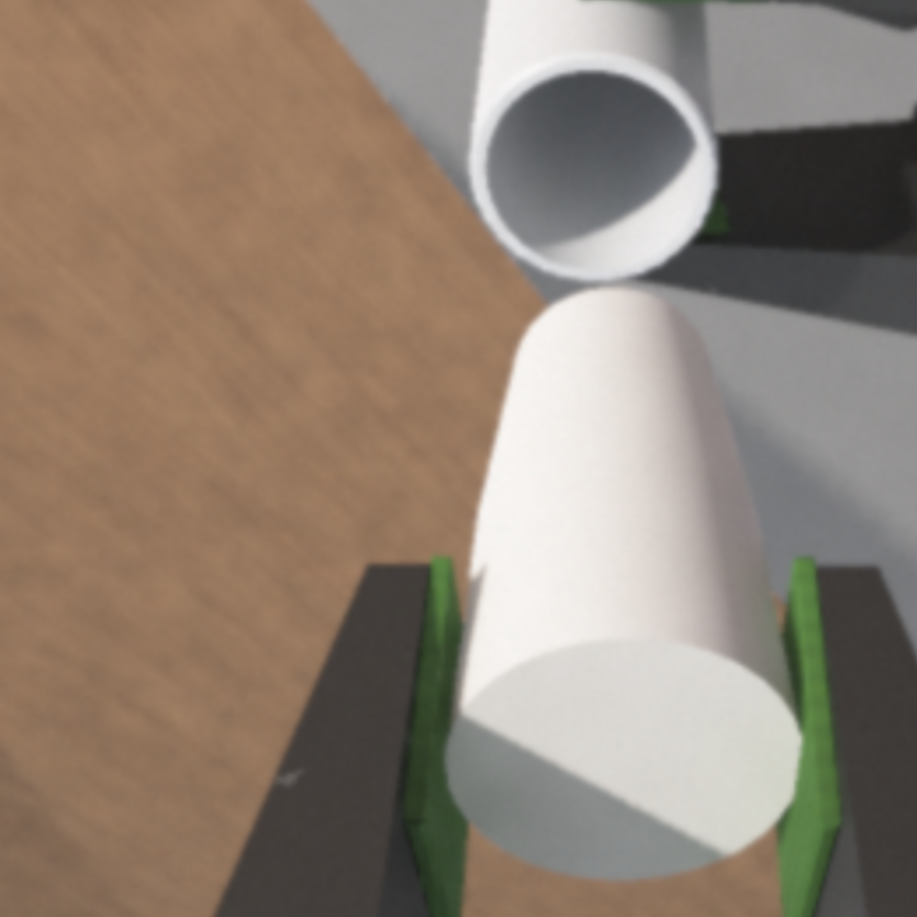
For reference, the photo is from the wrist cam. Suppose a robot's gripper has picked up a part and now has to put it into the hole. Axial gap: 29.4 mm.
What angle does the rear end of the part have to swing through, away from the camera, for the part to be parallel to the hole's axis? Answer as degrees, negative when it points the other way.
9
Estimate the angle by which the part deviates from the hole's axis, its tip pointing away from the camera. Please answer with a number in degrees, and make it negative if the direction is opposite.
9
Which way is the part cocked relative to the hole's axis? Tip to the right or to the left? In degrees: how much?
Left, 1°
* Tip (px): (613, 380)
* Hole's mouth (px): (593, 177)
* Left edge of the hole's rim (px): (485, 173)
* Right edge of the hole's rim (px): (701, 180)
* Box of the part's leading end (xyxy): [515, 288, 711, 462]
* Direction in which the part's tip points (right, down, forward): [-0.03, -0.72, 0.70]
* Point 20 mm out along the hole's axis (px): (590, 308)
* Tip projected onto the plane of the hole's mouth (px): (615, 177)
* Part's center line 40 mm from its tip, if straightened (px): (609, 789)
